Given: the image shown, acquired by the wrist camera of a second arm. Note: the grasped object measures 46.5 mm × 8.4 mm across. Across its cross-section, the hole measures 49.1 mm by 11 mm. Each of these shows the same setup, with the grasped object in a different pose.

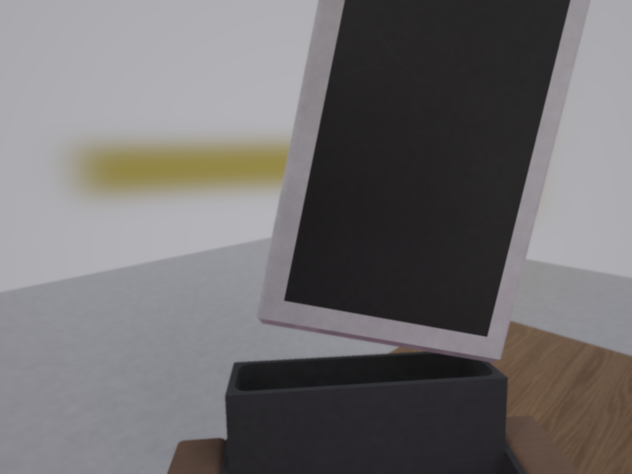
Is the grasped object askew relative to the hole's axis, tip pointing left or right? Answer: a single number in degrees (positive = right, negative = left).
-12.3
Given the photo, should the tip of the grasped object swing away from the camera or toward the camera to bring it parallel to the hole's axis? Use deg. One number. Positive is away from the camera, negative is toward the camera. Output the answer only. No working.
4.1
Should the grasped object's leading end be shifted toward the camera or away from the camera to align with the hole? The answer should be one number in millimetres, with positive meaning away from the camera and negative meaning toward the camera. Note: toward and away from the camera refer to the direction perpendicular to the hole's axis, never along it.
1
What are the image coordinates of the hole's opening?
[363, 369]
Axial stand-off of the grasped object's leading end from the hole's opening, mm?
7 mm

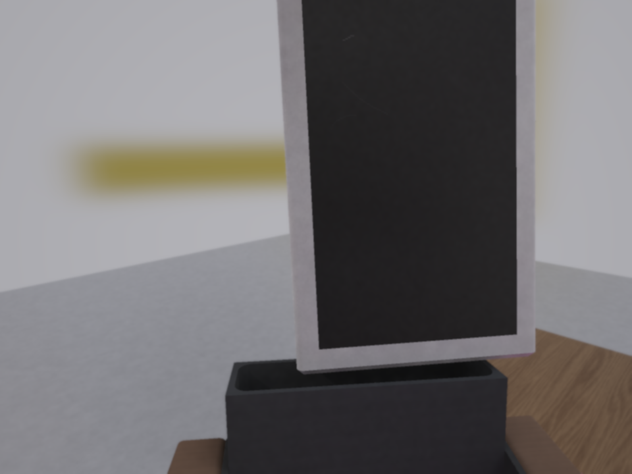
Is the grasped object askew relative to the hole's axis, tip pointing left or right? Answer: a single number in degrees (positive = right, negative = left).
2.0
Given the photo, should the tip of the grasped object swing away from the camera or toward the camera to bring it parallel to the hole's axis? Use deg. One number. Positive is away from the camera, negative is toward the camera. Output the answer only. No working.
1.6
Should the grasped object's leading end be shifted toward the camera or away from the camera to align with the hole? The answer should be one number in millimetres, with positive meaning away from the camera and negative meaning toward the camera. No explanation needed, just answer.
-3
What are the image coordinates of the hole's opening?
[363, 369]
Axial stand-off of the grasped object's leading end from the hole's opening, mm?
1 mm

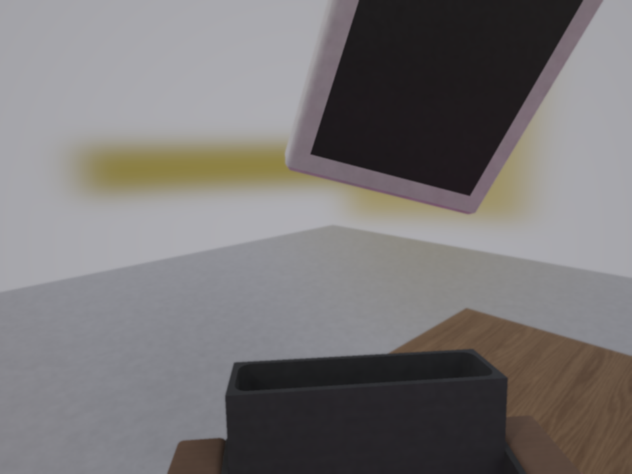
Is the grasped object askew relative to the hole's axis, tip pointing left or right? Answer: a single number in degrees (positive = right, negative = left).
-21.6
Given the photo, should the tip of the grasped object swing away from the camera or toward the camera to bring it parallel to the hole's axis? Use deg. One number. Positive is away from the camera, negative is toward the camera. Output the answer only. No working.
-23.2
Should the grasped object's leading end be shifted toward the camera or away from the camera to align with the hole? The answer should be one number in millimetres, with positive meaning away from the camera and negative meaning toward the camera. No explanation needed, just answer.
-19
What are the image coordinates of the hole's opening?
[363, 369]
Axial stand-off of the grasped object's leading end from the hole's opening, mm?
35 mm

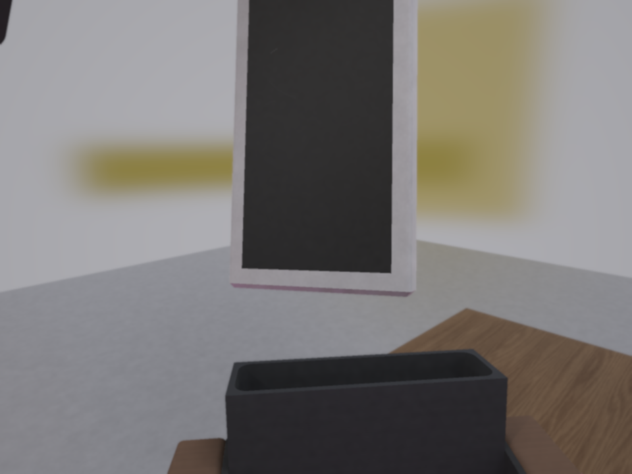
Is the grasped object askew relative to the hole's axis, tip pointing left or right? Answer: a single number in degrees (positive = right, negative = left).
-1.6
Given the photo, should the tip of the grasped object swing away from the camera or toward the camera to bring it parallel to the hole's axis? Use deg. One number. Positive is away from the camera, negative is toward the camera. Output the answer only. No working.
10.1
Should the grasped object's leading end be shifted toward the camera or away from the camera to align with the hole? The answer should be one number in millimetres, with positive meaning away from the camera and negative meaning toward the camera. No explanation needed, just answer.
-20
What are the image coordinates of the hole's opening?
[363, 369]
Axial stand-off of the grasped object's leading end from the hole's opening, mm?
11 mm

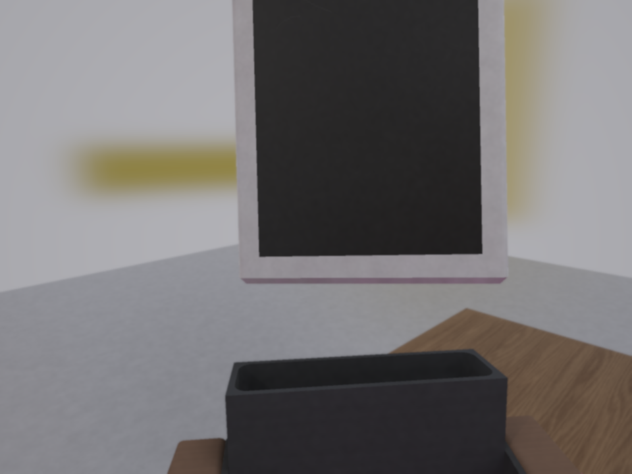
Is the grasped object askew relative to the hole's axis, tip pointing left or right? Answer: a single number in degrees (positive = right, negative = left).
1.0
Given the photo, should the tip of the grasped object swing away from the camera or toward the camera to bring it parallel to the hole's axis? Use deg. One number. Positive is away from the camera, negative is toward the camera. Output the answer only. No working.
6.1
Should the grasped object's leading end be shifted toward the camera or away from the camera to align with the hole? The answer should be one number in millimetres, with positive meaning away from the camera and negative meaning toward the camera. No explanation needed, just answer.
3
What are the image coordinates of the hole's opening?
[363, 369]
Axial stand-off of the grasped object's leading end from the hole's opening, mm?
18 mm

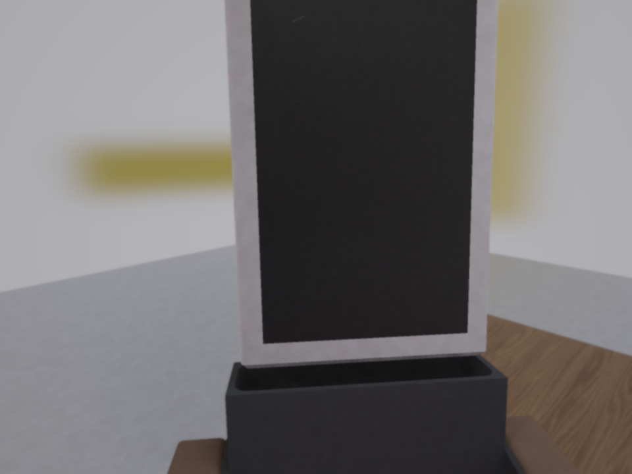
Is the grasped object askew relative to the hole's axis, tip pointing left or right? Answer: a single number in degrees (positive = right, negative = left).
0.0
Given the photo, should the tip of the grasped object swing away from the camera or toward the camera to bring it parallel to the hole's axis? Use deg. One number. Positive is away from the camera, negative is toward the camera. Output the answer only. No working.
0.0
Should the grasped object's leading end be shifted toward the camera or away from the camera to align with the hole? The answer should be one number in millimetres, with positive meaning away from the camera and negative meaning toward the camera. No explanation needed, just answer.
0
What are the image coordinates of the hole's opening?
[363, 369]
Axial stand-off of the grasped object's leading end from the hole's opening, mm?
3 mm

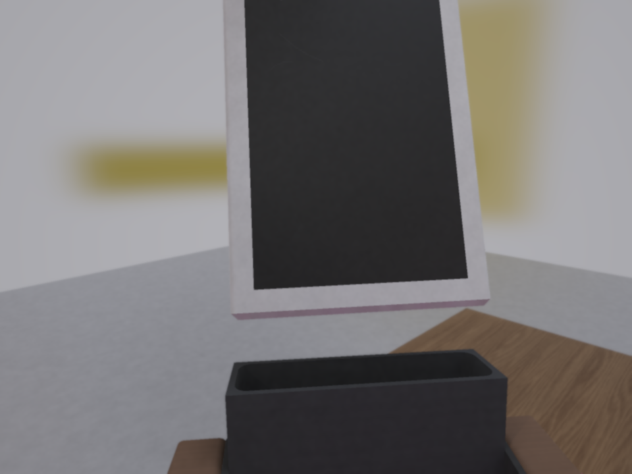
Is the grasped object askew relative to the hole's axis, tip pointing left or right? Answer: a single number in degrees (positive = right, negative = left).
3.6
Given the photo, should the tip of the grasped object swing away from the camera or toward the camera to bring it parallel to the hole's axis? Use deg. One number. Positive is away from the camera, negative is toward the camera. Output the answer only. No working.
14.3
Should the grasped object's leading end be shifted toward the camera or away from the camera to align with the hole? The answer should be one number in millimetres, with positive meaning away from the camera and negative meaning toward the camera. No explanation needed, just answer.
3
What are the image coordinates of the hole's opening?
[363, 369]
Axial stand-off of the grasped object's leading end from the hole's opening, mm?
13 mm

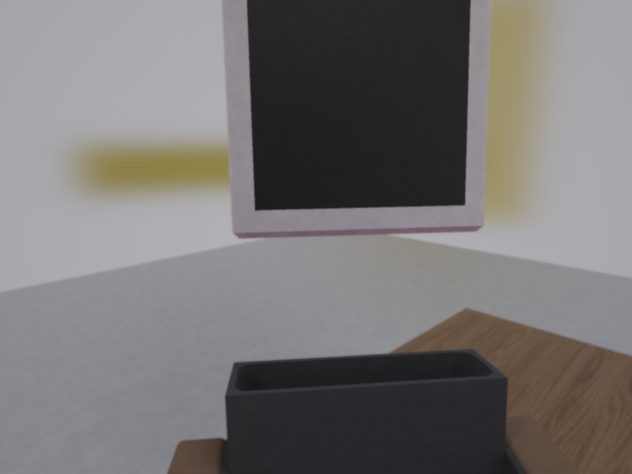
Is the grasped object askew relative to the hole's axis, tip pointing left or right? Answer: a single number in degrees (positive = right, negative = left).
0.0
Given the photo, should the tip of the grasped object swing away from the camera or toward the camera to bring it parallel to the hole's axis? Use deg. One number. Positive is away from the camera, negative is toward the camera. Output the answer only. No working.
0.0
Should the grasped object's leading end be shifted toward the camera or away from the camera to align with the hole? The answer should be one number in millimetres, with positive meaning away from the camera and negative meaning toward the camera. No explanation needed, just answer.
-1
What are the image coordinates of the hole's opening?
[363, 369]
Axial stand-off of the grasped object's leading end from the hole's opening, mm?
27 mm
